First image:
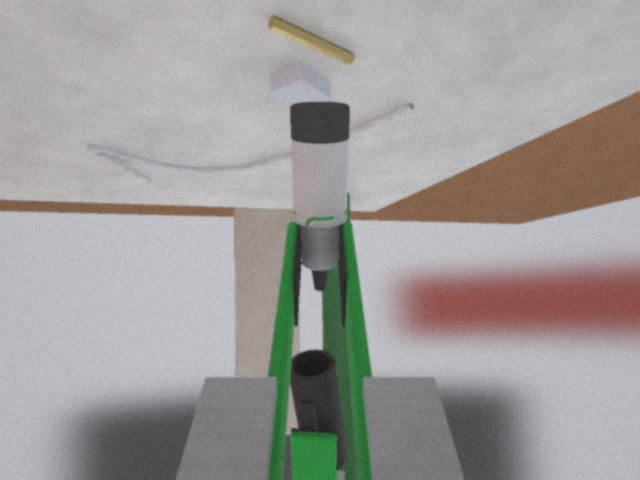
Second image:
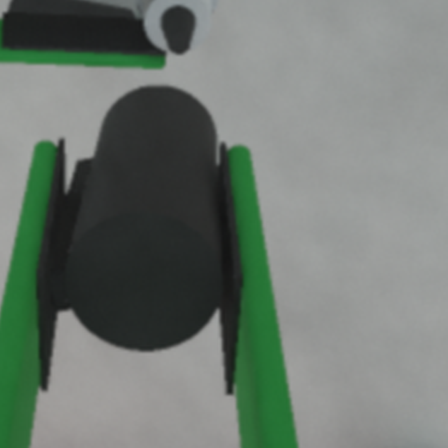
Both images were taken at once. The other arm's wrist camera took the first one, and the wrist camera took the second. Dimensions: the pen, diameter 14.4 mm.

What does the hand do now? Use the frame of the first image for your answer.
Swing the held cap's rear end 7° to the left and 3° away from the viewer, pivoting on its leading end. Move the held cap 3.5 mm to the right and 3.5 mm away from the viewer. Then push it straight on.
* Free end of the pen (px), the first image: [320, 288]
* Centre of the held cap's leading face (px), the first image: [311, 363]
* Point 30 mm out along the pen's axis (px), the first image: [320, 353]
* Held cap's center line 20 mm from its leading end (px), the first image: [317, 403]
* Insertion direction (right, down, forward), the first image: [0.00, -0.91, -0.41]
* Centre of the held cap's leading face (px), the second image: [158, 140]
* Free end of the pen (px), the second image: [179, 44]
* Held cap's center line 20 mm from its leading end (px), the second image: [153, 189]
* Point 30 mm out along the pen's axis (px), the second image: [182, 117]
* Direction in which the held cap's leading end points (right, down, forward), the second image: [0.05, -0.40, 0.91]
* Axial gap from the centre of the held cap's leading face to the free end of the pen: 32.0 mm
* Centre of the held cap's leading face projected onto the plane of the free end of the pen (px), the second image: [158, 59]
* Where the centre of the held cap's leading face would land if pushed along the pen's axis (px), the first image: [310, 293]
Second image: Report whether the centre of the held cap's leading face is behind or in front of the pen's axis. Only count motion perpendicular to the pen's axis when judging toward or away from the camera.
Behind
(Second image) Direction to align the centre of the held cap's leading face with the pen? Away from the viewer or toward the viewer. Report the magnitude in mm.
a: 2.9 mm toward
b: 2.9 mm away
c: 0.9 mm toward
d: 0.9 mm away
a
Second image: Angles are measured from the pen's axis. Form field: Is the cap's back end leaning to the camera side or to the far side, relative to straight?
The back end leans 7° to the camera side.
